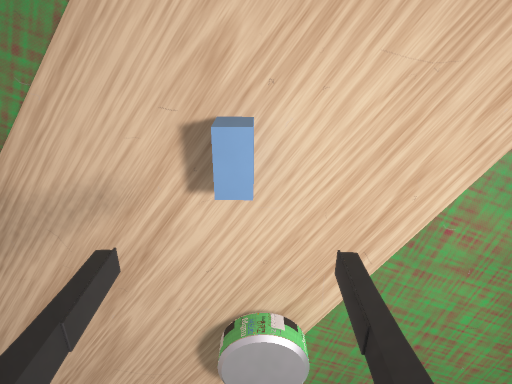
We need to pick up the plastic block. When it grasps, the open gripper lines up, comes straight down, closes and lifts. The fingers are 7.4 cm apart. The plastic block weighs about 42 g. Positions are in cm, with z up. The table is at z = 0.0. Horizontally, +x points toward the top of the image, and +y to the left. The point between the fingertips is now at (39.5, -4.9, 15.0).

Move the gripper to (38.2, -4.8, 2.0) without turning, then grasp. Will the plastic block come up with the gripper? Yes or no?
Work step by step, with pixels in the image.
Open fingertips: (190, 167) and (293, 168)
Their height above the table: 2.0 cm
Way in: clear.
The fingers overlap it by 1.3 cm from their tips.
Width at the pads: 2.6 cm
Once gripped, the pads press on it head-on.
Weight: about 42 g
Center of mass: (234, 157), 0.6 cm horizontally from the middle of where it's gripped
The pads can hold that.
Answer: Yes

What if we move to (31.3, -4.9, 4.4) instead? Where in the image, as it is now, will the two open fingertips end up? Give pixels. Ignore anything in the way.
(193, 266) and (293, 267)
